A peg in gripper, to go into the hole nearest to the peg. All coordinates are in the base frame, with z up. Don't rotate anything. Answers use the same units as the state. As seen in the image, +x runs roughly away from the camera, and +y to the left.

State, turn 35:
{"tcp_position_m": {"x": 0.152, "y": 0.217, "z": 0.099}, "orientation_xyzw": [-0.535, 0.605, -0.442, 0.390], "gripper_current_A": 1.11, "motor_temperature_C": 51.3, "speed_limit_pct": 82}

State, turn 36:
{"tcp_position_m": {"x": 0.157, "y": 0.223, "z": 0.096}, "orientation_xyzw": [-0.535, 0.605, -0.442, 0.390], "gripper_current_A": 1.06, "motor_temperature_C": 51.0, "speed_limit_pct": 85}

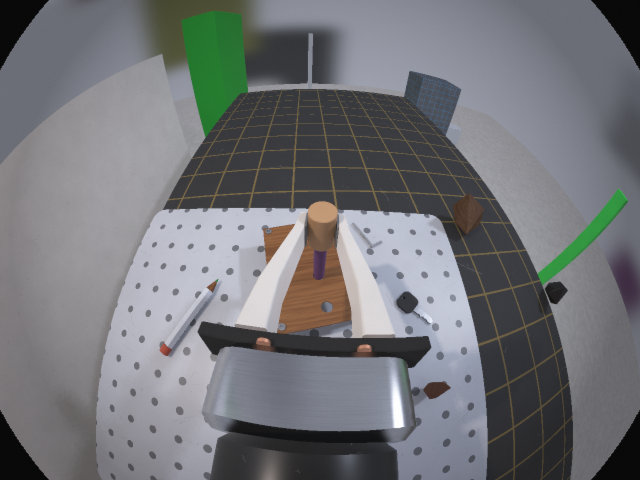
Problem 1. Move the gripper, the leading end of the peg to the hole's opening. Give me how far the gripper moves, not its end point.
{"x": 0.000, "y": 0.000, "z": 0.000}
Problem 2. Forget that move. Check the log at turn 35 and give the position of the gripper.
{"x": 0.152, "y": 0.217, "z": 0.099}
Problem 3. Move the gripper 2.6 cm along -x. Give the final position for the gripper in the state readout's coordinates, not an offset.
{"x": 0.131, "y": 0.223, "z": 0.096}
